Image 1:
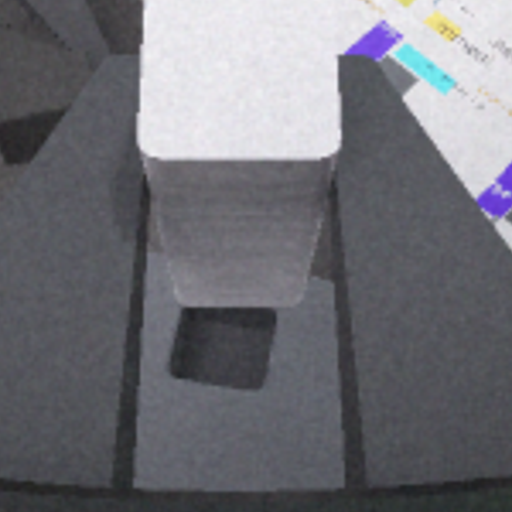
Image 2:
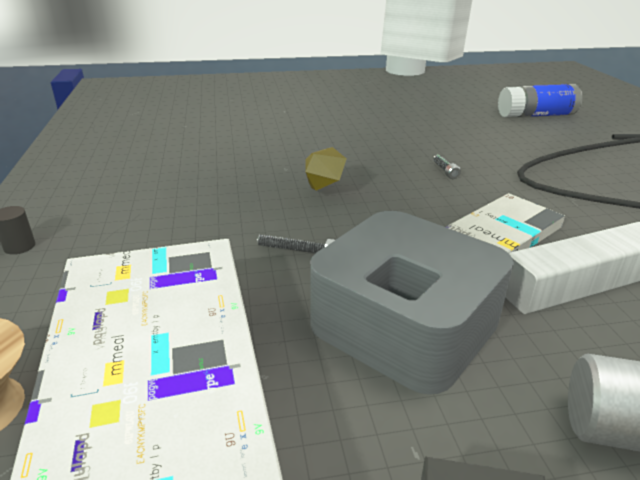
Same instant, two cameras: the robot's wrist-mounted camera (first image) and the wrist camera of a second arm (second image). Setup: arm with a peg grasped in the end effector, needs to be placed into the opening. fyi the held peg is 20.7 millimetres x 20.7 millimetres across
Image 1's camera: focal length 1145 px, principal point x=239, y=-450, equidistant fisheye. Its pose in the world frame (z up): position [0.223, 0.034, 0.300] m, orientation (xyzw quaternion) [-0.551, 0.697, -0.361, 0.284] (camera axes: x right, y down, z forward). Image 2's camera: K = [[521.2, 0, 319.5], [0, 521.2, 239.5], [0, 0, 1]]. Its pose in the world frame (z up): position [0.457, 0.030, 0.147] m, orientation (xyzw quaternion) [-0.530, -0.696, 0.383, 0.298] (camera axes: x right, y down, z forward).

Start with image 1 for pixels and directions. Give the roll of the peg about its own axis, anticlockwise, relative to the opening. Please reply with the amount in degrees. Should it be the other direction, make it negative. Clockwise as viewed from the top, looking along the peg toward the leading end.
10
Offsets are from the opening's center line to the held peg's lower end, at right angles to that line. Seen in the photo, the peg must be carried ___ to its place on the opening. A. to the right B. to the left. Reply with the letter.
B
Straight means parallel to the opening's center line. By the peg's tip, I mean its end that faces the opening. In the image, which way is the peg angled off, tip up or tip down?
Tip up
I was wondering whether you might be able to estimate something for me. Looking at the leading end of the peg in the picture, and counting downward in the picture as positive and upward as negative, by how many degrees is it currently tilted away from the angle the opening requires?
-5°
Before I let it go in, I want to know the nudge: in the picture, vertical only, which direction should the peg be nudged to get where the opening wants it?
Up
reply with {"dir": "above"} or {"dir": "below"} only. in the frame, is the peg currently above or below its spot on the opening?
{"dir": "below"}
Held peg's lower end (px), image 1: x=239, y=249
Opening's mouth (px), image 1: x=223, y=341
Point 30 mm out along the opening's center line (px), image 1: x=221, y=305
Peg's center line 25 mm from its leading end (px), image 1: x=239, y=209
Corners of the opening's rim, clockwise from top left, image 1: x=185, y=291, x=279, y=307, x=262, y=392, x=165, y=375
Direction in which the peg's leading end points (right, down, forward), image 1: [0.00, 0.76, 0.65]
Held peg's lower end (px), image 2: x=422, y=54
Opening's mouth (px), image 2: x=403, y=275
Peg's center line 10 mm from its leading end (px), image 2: x=427, y=19
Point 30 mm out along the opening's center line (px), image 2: x=411, y=205
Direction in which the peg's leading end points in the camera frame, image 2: [-0.06, 0.89, 0.46]
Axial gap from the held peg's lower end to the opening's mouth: 79.2 mm
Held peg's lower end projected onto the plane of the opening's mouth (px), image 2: x=399, y=267
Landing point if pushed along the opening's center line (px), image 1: x=238, y=359
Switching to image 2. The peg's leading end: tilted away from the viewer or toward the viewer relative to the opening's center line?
Toward
